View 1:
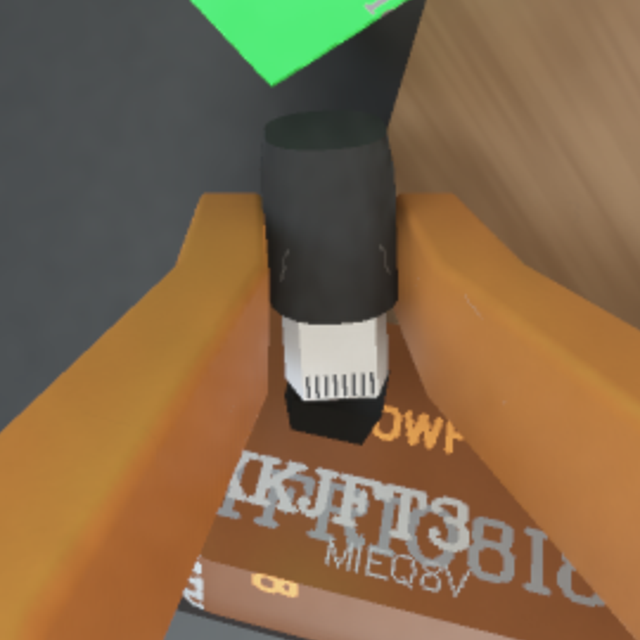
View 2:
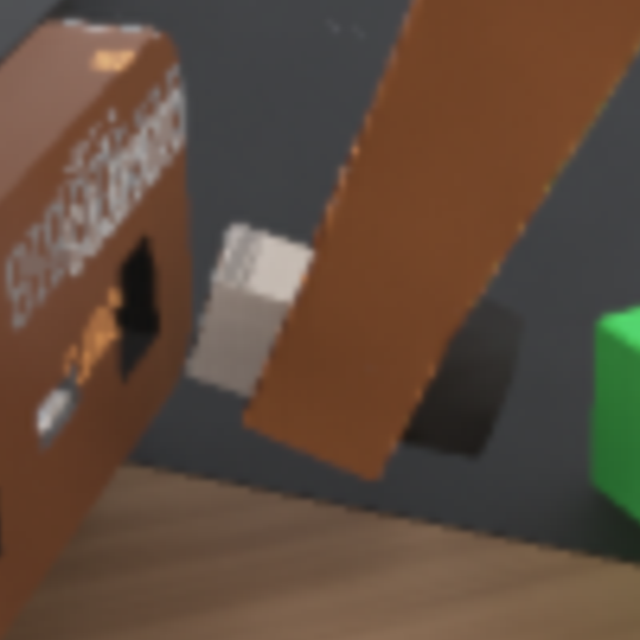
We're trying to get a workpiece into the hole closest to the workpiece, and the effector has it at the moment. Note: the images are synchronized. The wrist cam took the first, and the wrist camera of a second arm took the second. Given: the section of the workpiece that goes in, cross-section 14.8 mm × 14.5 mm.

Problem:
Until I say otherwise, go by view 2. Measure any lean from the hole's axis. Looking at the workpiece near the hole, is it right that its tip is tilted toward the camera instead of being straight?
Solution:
Yes

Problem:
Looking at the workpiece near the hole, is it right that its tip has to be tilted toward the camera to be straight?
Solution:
No

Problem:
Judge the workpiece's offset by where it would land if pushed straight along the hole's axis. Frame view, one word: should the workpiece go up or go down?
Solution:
down

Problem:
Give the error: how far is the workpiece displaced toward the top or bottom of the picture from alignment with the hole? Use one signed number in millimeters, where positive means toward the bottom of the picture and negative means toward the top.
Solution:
-2.4 mm

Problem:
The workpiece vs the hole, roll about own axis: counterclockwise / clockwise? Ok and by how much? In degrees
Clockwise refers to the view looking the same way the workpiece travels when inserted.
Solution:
Counterclockwise, 15°

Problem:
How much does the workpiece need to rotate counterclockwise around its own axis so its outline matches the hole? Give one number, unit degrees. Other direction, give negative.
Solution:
-15

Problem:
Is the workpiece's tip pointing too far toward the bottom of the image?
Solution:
No

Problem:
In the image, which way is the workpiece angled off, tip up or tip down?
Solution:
Tip up

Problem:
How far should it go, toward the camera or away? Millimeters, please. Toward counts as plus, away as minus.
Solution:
-1.3 mm

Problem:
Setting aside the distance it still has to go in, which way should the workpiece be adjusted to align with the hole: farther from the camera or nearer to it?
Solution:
Farther
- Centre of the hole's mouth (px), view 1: [334, 397]
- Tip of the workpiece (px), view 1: [336, 371]
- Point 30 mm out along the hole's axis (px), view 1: [347, 258]
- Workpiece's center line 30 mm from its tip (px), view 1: [326, 180]
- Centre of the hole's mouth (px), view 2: [137, 305]
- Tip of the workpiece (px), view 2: [210, 293]
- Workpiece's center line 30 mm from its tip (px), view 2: [443, 369]
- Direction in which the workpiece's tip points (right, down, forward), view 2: [-0.95, -0.29, -0.16]
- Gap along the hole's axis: 9.5 mm
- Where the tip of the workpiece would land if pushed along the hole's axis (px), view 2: [135, 285]
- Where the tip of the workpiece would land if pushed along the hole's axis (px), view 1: [332, 411]

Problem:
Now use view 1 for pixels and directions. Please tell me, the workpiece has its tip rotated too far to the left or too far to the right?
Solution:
Too far to the right.

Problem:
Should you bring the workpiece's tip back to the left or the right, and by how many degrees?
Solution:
The left, 7°

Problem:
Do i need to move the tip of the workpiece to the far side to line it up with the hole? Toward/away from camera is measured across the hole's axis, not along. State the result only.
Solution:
Yes
